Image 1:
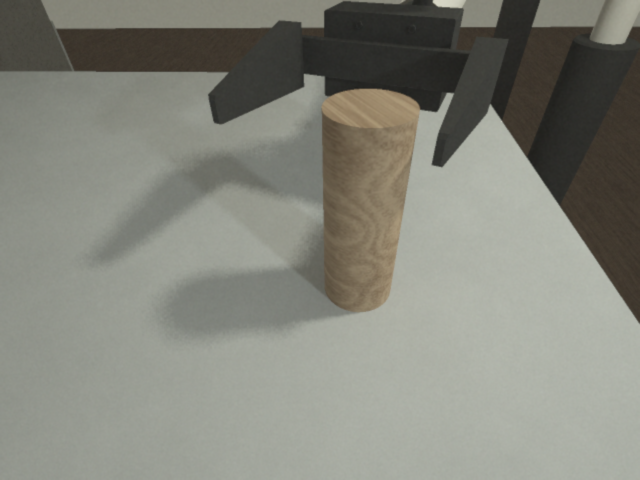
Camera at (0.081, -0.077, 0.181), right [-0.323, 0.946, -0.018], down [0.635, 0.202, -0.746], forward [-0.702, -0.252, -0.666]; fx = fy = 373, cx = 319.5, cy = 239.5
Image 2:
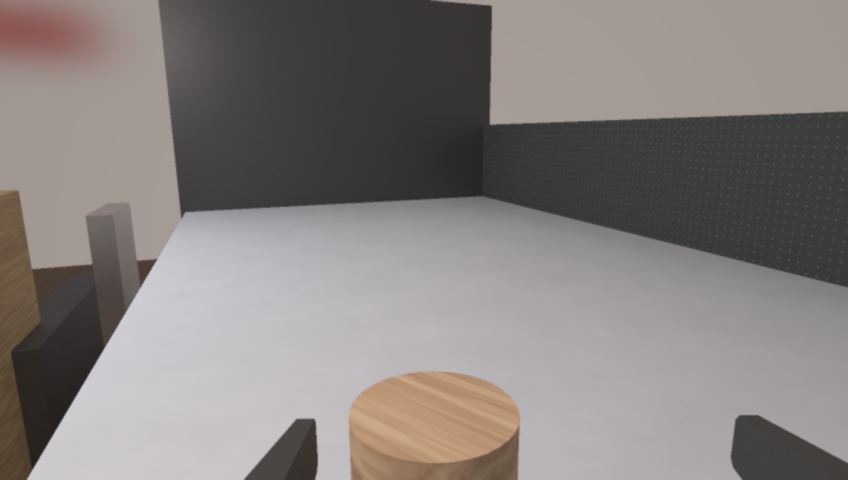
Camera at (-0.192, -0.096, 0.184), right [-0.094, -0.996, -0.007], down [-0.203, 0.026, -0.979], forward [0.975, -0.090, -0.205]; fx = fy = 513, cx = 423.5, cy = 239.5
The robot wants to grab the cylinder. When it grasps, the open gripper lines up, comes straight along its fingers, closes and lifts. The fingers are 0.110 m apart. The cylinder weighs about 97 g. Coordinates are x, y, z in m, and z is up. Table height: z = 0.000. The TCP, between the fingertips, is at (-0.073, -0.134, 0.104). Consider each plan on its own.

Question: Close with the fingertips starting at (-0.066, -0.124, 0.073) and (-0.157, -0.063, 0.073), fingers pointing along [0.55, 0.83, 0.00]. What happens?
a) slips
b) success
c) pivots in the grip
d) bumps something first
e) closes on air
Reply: d

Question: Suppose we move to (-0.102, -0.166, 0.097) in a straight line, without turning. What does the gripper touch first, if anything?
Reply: The cylinder

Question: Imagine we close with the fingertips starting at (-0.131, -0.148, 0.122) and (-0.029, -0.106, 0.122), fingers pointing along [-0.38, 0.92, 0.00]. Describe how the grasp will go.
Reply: A finger catches its edge, and pushes it aside.

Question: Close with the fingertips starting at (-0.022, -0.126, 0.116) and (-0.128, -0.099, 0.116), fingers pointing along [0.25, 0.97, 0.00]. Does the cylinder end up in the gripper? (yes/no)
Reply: yes

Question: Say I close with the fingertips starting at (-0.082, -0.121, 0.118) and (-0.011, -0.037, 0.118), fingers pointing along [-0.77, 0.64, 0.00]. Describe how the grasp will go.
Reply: A finger hits the cylinder on the way in.

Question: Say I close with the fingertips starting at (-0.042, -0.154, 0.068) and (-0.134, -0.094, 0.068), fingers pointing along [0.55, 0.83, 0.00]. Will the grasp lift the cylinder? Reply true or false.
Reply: false

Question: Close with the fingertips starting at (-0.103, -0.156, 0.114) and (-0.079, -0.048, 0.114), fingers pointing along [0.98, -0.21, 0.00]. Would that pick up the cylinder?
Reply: No

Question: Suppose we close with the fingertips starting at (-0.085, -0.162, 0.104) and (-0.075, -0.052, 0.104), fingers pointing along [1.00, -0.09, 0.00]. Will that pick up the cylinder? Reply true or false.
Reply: true
